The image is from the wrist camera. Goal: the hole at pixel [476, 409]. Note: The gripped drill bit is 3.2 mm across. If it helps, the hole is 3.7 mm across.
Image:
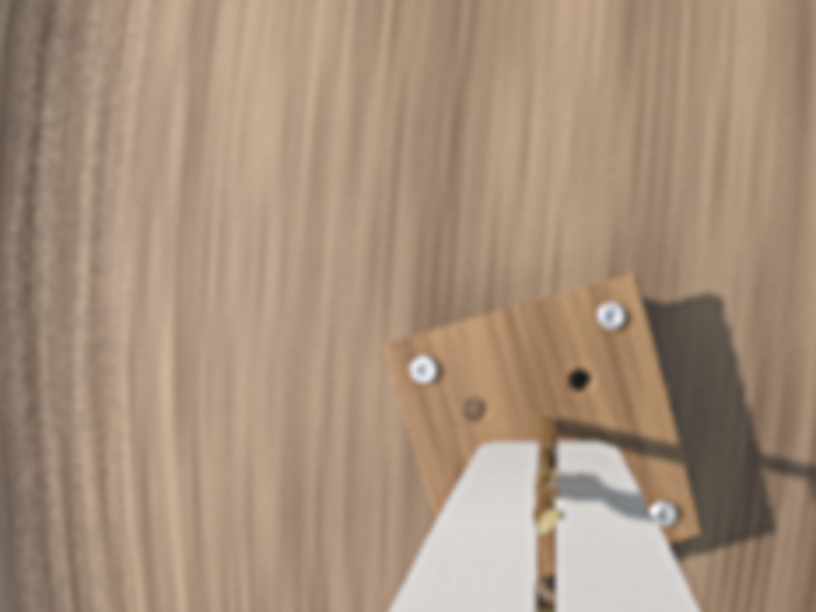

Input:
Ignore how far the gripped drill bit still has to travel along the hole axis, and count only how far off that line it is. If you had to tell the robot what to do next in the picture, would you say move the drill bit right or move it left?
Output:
I'd say move it left.
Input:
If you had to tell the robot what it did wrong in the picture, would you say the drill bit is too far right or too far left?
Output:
I'd say it's too far right.
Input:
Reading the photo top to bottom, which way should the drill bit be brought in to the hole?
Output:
Toward the top
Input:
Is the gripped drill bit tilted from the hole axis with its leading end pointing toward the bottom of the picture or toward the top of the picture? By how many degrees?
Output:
0°
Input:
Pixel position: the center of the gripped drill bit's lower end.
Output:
(545, 425)
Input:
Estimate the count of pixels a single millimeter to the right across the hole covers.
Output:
6.3
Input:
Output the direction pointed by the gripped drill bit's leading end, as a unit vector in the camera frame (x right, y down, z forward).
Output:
[0.00, -0.20, 0.98]
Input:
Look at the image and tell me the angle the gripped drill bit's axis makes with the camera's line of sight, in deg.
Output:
10°
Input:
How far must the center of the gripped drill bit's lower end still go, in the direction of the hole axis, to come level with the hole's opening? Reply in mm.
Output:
Hard to tell when looking along the axis: probably 0 to 4 mm. A look from the side would help.
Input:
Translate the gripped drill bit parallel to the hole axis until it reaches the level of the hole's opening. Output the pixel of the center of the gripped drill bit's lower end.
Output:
(545, 423)
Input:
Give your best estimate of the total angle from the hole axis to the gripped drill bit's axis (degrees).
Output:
0°
